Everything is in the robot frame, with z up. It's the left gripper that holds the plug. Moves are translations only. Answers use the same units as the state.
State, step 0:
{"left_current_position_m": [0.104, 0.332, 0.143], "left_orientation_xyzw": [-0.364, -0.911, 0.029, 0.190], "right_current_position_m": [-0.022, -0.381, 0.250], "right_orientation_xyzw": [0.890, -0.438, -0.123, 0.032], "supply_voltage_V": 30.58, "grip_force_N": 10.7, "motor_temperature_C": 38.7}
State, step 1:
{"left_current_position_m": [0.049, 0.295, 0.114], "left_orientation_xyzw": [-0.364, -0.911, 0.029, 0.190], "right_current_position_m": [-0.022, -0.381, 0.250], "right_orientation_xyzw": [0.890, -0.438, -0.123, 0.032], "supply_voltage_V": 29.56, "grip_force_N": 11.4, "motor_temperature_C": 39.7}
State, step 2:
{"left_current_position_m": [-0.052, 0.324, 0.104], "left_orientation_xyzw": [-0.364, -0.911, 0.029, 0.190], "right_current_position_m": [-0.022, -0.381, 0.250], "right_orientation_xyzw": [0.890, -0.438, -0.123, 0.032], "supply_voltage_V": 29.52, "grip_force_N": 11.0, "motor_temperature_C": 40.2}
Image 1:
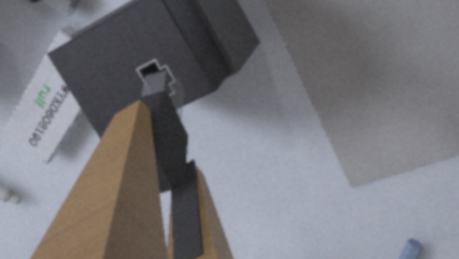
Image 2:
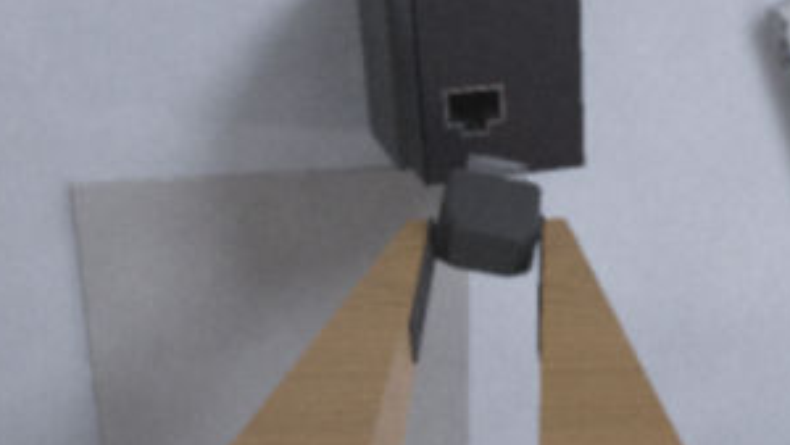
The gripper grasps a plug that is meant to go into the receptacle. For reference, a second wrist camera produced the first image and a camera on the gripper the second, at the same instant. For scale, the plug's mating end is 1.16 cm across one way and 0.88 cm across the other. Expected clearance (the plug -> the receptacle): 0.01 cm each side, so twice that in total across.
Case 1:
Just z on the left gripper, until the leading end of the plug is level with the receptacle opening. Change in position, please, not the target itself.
[0.000, 0.000, -0.018]

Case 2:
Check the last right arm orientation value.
[0.890, -0.438, -0.123, 0.032]

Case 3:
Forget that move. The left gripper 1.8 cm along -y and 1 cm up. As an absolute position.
[-0.052, 0.306, 0.114]
